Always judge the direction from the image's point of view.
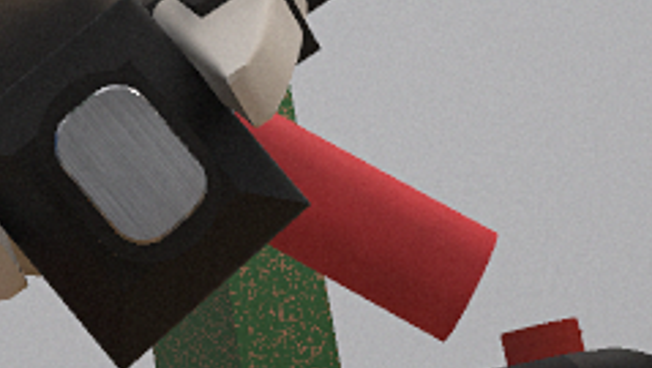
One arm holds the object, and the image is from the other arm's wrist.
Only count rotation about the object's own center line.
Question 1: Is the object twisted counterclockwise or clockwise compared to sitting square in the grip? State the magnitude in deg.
6 deg counterclockwise
